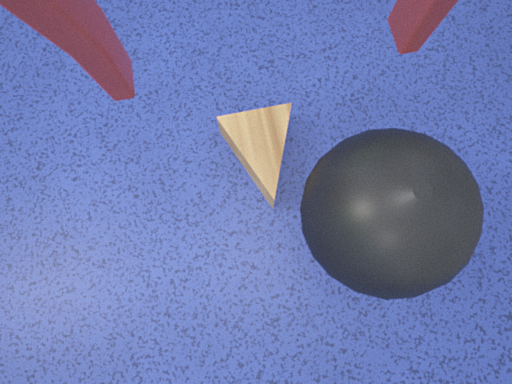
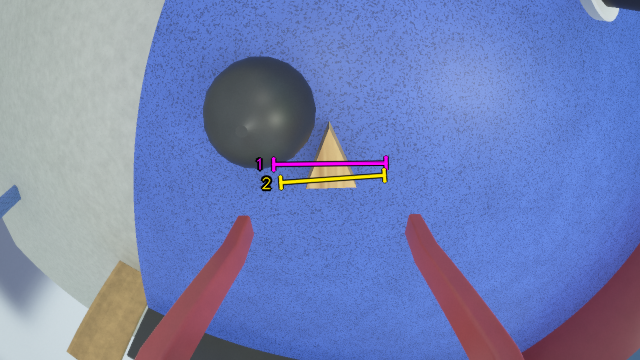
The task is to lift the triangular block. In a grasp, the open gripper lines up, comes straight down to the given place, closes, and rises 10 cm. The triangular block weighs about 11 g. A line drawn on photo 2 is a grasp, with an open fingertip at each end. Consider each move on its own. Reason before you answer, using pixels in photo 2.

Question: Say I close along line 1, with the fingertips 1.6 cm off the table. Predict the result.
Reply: Open fingertips: [273, 164] and [386, 163]
Way in: clear.
The fingers overlap it by 0.3 cm from their tips.
Width at the pads: 2.7 cm
Once gripped, the pads press on it about 20° from head-on.
Weight: about 11 g
Center of mass: [330, 163], 0.3 cm horizontally from the middle of where it's gripped
The pads can hold that.
Answer: It's held firmly, and lifts cleanly.

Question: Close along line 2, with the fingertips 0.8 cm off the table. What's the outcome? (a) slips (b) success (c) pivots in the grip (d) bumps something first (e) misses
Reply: Open fingertips: [280, 182] and [384, 175]
Way in: clear.
The fingers overlap it by 1.1 cm from their tips.
Width at the pads: 3.8 cm
Once gripped, the pads press on it head-on.
Weight: about 11 g
Center of mass: [330, 163], 1.4 cm horizontally from the middle of where it's gripped
The pads can hold that.
Answer: b
